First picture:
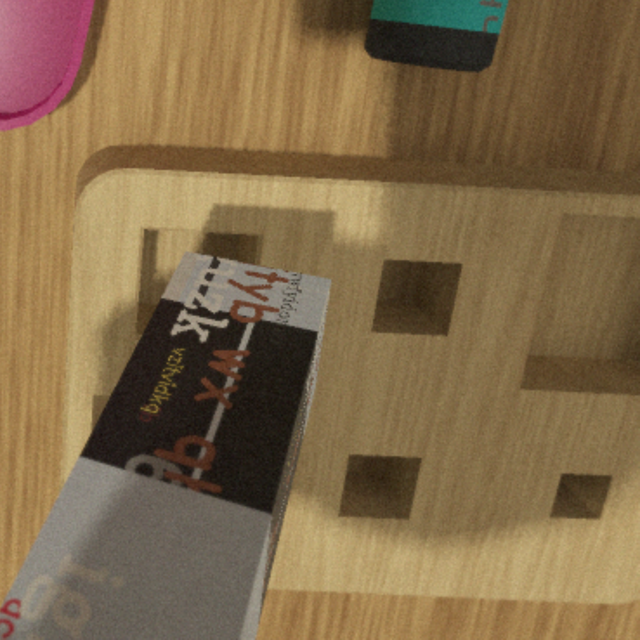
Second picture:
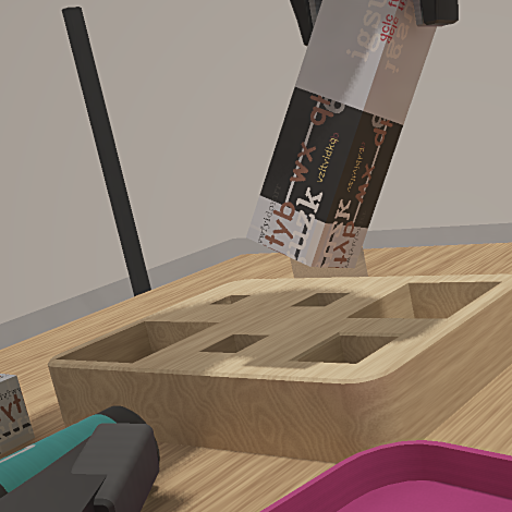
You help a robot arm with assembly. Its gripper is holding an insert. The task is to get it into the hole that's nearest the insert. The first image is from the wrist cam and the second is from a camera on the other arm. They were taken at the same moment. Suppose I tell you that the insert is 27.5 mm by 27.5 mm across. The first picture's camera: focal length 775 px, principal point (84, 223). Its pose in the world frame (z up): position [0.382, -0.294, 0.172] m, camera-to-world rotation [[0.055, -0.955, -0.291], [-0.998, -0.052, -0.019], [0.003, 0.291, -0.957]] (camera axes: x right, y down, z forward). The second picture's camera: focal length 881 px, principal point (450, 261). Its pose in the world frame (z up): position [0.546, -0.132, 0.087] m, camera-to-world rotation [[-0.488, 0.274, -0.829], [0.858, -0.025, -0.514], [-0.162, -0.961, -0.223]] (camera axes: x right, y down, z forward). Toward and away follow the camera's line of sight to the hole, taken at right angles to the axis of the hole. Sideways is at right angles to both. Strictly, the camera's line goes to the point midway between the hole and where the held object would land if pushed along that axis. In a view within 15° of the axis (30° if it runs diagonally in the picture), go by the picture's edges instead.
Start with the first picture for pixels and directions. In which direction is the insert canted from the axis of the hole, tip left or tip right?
Right
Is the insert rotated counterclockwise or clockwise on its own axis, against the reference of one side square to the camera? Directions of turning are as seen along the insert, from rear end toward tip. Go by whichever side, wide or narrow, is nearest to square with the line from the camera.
Counterclockwise
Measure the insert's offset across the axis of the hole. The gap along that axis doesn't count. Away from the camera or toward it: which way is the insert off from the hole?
toward
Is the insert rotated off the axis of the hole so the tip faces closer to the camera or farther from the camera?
Closer
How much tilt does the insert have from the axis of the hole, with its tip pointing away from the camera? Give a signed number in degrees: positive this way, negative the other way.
-6.7
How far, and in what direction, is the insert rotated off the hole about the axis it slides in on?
3.2 degrees counterclockwise
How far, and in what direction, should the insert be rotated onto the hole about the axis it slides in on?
3.2 degrees clockwise
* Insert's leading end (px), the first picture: (251, 320)
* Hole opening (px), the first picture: (196, 287)
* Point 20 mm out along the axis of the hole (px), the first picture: (209, 320)
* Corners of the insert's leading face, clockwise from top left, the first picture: (185, 251), (331, 279), (315, 386), (183, 355)
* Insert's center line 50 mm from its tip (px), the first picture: (175, 530)
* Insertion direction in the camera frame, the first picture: [0.00, -0.29, 0.96]
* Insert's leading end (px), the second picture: (301, 253)
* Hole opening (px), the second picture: (347, 346)
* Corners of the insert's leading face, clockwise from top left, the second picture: (246, 237), (293, 241), (354, 268), (310, 266)
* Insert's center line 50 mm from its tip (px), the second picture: (348, 113)
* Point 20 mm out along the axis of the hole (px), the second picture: (336, 293)
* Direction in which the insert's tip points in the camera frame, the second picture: [-0.33, 0.93, 0.13]
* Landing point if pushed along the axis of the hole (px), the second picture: (322, 354)
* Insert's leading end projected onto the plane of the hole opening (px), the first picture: (220, 258)
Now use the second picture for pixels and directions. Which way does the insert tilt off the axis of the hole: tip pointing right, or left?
Left
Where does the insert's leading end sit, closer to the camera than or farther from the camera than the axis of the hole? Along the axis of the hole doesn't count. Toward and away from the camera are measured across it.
Closer
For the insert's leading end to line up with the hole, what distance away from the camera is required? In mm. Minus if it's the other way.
2.7
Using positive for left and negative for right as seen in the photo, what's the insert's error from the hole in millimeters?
+8.9 mm
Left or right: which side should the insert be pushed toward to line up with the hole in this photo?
right
